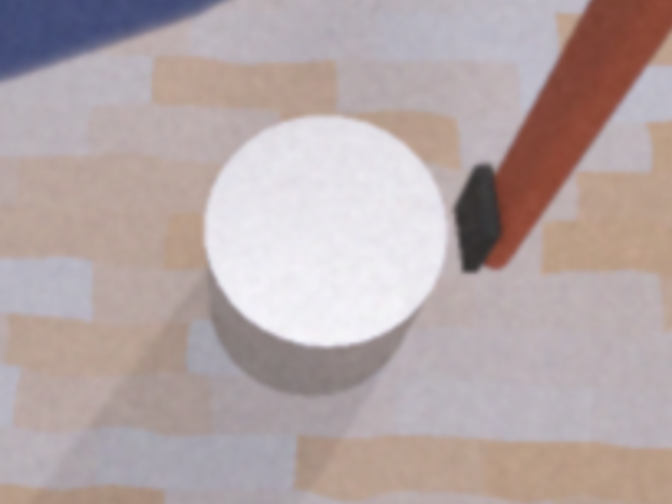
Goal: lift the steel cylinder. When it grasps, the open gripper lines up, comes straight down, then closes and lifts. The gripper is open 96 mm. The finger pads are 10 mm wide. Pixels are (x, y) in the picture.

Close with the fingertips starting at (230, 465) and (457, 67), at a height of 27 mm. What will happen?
It's held firmly, and lifts cleanly.
